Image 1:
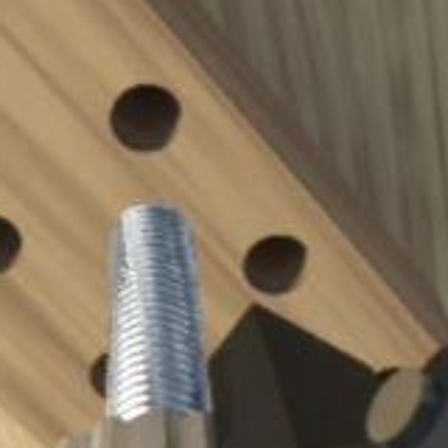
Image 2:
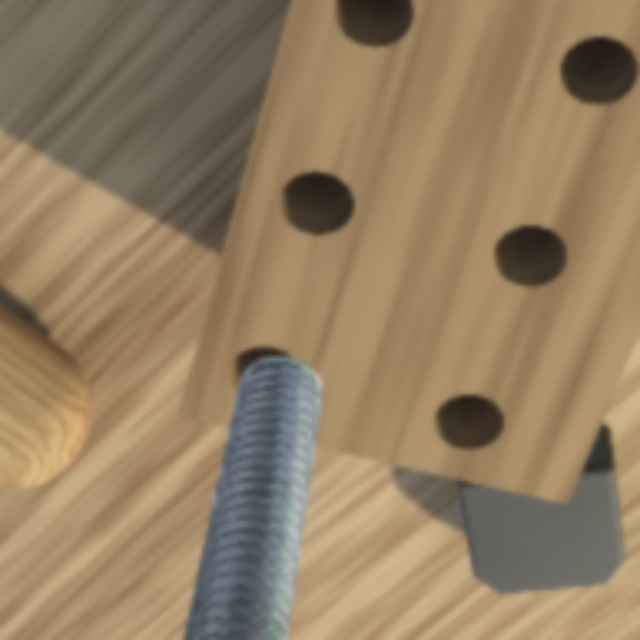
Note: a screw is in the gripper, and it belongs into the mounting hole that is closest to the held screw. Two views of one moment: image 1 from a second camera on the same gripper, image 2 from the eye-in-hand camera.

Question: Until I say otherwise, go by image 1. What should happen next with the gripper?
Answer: It's lined up and straight, so slide it straight in.
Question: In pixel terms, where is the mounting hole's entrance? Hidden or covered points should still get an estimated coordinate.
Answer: x=146, y=118
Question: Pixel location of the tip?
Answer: x=151, y=236
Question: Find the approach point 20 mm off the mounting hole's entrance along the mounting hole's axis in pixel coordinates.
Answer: x=148, y=176
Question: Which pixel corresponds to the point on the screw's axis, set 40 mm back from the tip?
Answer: x=158, y=435
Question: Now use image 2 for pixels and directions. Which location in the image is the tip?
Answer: x=281, y=387
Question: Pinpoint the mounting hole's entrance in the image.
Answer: x=316, y=203
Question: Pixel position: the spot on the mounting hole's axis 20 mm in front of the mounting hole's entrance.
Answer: x=299, y=293
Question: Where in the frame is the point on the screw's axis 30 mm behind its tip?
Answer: x=243, y=595
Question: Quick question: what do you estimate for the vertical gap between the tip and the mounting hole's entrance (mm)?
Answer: 37.3 mm
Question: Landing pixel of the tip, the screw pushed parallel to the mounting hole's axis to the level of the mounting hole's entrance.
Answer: x=316, y=203
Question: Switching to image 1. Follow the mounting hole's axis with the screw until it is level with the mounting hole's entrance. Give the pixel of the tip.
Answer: x=146, y=118
